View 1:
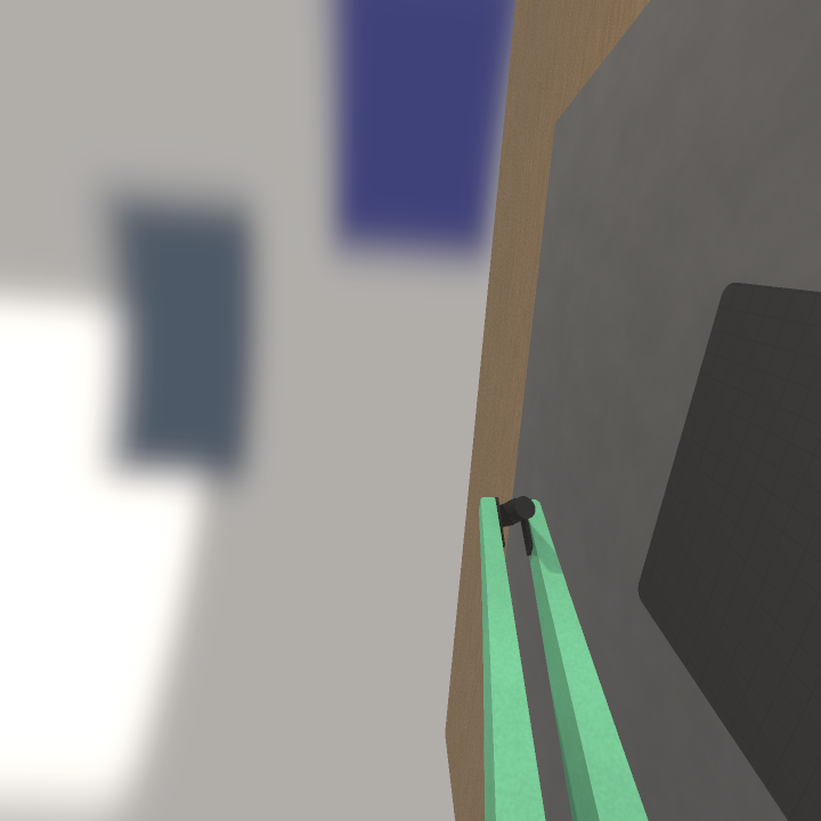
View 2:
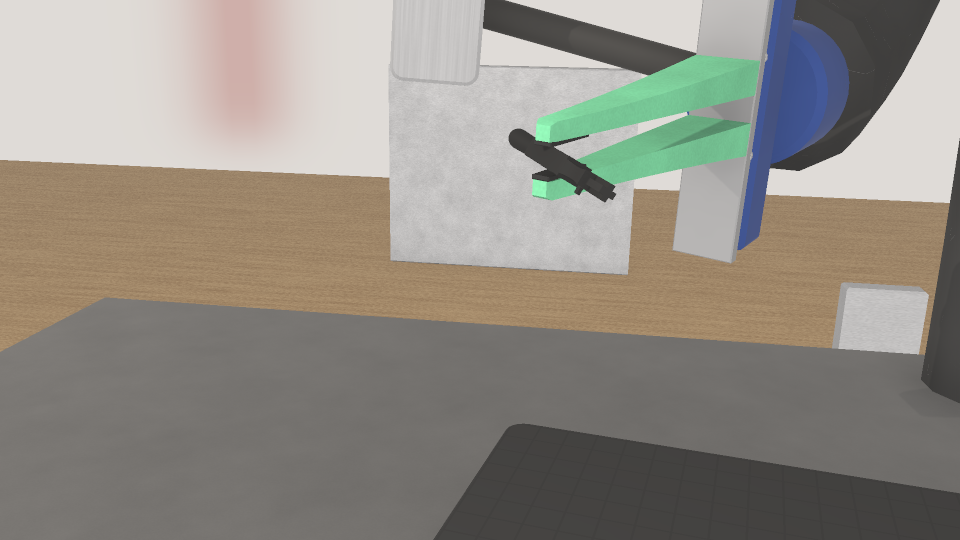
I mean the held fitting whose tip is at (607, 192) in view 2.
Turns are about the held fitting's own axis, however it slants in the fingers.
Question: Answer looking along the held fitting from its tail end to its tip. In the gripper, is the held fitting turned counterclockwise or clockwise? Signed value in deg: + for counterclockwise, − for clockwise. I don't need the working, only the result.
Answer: +30

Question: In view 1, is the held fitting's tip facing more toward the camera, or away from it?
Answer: Away

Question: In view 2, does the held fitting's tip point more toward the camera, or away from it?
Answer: Toward

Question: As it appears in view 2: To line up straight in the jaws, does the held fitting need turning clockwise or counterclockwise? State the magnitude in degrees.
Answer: Counterclockwise, 30°

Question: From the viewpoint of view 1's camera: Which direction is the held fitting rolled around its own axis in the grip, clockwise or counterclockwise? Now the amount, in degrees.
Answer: Counterclockwise, 30°

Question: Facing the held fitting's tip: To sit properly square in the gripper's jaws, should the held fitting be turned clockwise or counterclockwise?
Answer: Counterclockwise
